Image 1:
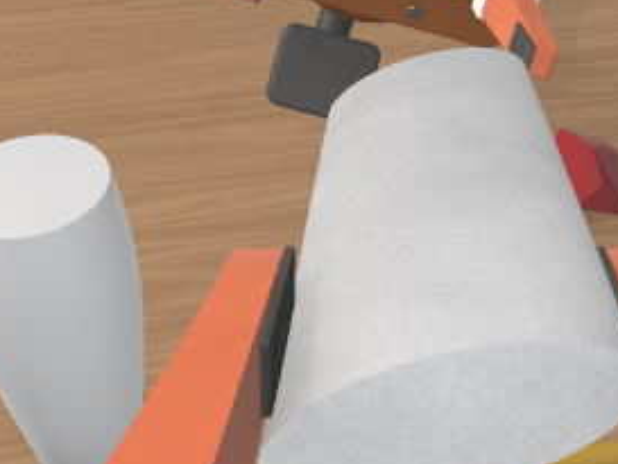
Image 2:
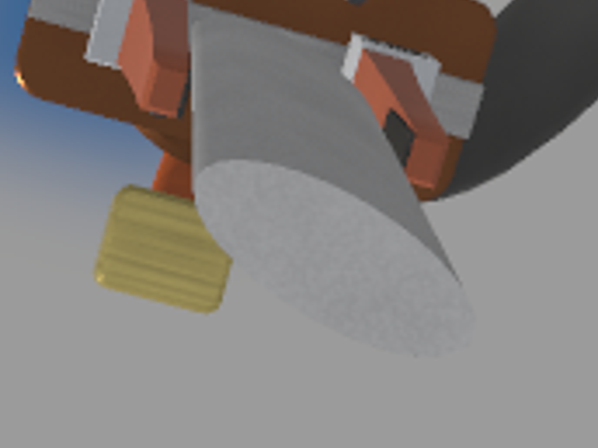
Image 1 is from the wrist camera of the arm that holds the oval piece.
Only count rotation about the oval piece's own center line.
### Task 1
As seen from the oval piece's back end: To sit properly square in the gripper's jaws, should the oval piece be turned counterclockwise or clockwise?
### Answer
Clockwise
